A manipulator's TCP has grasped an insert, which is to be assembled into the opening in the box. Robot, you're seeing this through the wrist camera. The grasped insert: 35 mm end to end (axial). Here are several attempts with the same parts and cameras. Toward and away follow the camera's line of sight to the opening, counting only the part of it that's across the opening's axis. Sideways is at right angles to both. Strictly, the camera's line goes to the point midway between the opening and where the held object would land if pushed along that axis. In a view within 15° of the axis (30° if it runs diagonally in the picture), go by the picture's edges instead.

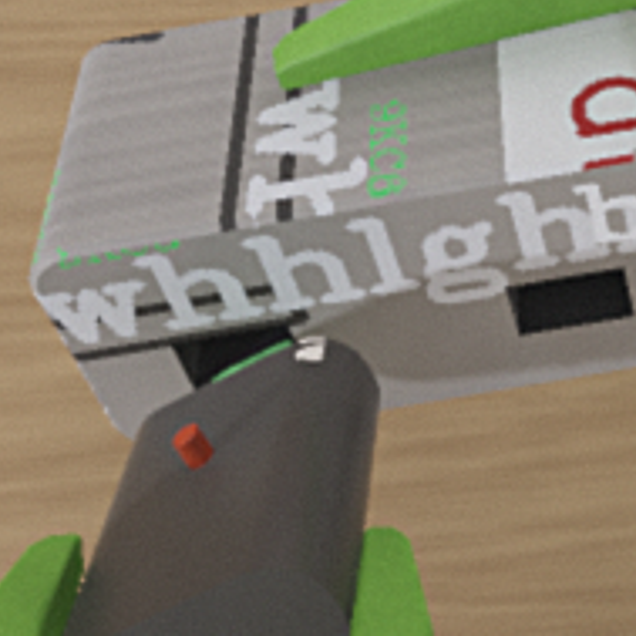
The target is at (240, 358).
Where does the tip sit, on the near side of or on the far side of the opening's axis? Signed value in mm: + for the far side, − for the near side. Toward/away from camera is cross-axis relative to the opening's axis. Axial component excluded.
-3.4
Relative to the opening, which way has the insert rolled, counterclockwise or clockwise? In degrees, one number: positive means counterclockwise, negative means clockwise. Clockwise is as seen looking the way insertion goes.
17
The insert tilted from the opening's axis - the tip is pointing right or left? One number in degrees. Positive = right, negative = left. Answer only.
6

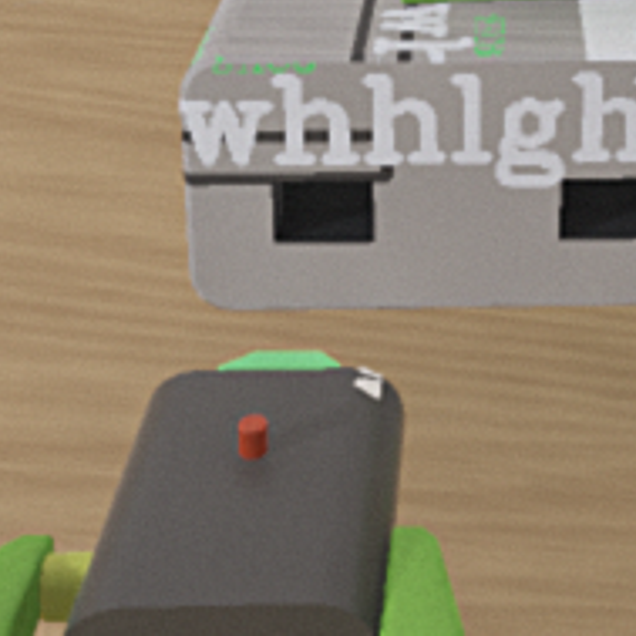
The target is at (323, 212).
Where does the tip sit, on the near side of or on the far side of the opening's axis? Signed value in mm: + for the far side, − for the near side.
0.0
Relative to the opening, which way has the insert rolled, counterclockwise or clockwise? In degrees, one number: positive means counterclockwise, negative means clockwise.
0
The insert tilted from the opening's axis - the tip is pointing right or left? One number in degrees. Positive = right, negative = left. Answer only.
0

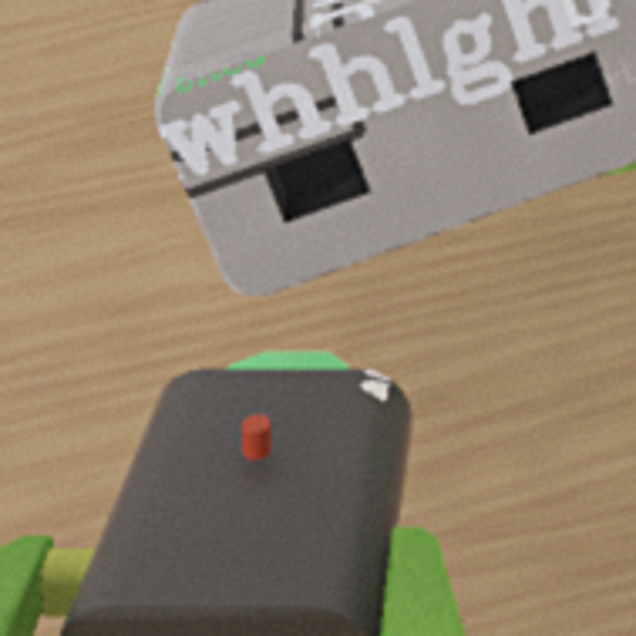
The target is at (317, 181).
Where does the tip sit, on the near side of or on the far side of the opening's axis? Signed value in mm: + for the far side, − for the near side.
-3.5
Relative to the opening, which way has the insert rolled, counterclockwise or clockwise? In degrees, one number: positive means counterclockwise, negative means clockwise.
-18
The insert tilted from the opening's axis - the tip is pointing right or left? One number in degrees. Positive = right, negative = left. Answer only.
8

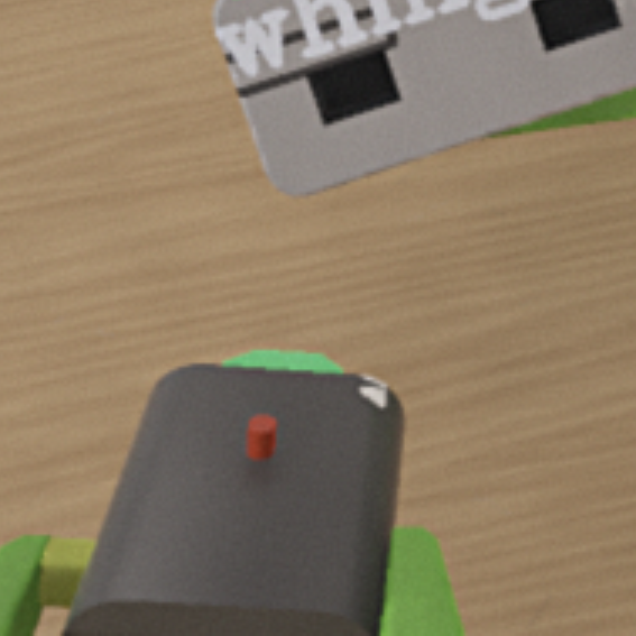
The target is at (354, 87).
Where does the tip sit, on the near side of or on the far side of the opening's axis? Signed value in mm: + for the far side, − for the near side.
9.1
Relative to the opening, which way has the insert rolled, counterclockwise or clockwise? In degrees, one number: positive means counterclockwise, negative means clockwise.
-24

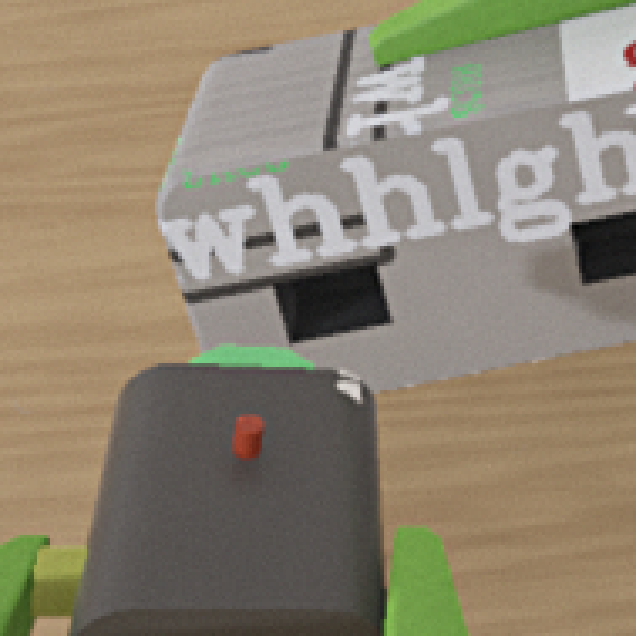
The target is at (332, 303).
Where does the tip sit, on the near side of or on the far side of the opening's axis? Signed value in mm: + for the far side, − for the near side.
-6.1
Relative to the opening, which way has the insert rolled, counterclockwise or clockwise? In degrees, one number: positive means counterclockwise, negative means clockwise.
-20
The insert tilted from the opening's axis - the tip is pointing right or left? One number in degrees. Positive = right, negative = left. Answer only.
-5

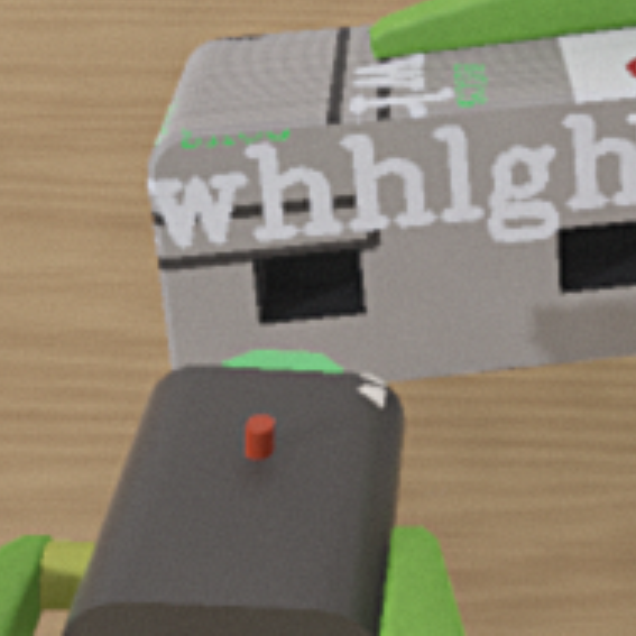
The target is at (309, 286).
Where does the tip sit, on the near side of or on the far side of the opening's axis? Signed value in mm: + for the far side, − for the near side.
-2.2
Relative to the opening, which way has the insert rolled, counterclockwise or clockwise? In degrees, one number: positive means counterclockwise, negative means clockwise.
-8
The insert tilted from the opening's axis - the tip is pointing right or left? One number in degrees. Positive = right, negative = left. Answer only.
3

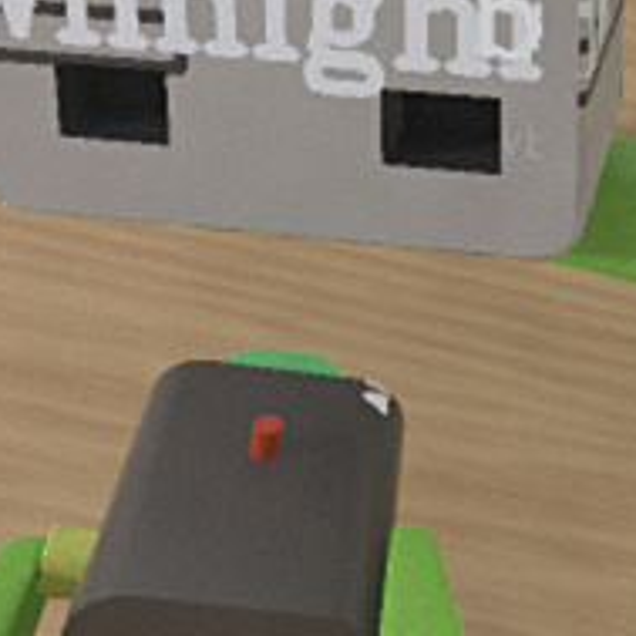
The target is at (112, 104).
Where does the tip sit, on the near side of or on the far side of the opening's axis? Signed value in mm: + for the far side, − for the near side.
6.3
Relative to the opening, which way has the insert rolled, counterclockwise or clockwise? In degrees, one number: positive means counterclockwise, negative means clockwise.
-9
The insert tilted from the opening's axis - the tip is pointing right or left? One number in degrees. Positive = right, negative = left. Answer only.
-10

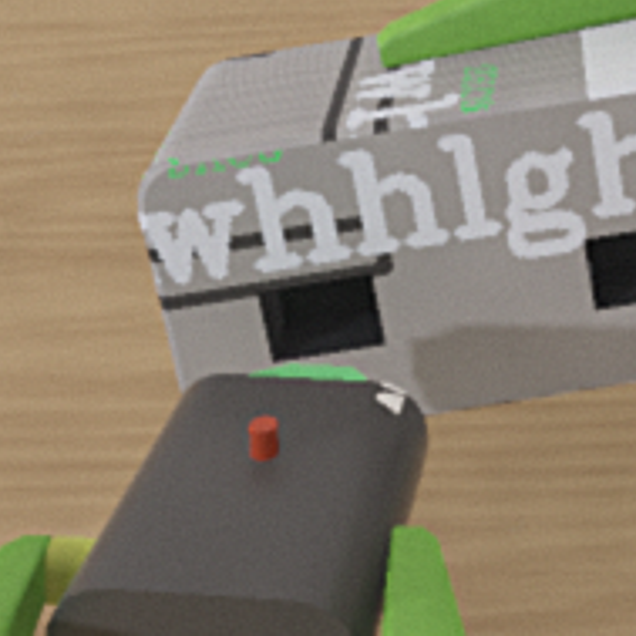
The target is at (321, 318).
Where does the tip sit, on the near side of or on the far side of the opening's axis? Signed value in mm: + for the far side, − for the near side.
2.0
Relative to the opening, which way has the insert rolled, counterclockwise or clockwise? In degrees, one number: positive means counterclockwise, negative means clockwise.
-10
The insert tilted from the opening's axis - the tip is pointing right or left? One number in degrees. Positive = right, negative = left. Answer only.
6
